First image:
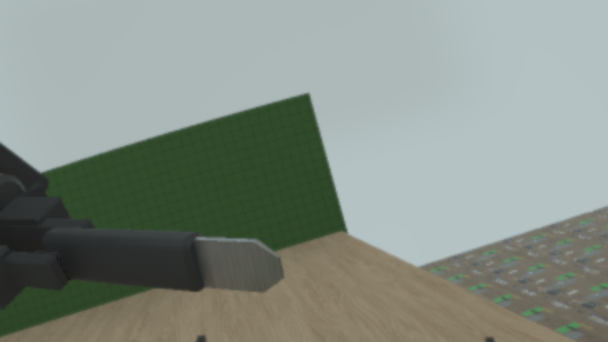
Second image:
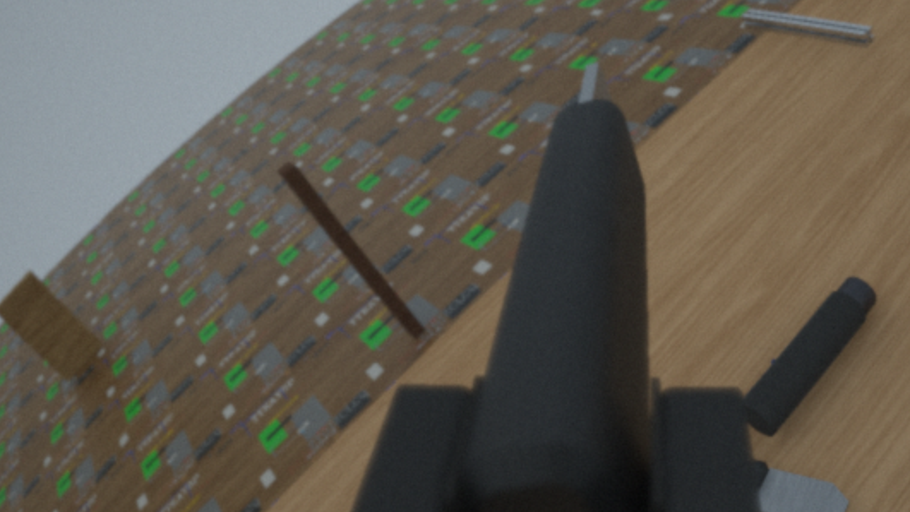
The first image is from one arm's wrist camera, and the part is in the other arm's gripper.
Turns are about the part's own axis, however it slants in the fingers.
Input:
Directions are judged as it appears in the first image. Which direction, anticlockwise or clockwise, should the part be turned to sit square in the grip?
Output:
anticlockwise
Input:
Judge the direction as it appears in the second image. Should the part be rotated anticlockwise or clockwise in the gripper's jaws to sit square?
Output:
clockwise
